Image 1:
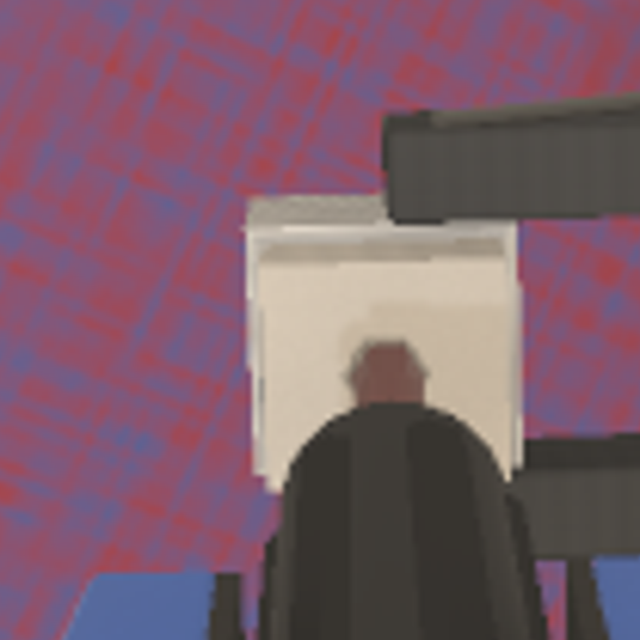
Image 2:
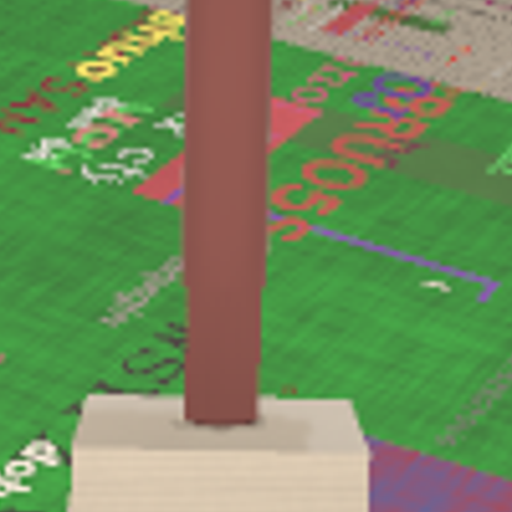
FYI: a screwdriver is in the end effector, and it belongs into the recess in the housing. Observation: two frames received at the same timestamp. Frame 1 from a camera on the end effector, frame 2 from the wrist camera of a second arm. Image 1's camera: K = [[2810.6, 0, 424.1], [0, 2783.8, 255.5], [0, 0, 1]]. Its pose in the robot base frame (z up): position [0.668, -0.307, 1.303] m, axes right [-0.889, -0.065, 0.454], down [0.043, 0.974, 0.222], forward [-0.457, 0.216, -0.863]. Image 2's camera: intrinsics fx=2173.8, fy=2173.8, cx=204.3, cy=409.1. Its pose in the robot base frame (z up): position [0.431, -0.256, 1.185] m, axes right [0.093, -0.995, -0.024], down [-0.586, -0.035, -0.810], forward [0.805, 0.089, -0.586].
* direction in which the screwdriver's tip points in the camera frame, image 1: [-0.03, -0.22, 0.98]
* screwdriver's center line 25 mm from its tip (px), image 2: [228, 75]
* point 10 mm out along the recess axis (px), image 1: [386, 405]

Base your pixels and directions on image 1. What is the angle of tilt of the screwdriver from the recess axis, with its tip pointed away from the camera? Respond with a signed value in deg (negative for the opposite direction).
-0.1
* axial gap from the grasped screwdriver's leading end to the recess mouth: 0.2 mm
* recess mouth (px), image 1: [385, 374]
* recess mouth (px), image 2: [219, 422]
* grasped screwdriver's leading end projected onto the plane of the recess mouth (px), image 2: [221, 422]
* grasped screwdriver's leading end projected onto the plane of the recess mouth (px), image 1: [387, 373]
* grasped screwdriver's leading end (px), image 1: [387, 373]
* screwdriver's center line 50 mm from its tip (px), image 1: [397, 556]

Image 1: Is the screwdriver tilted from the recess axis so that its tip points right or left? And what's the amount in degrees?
left, 0.3°
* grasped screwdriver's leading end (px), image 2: [221, 420]
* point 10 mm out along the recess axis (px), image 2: [222, 286]
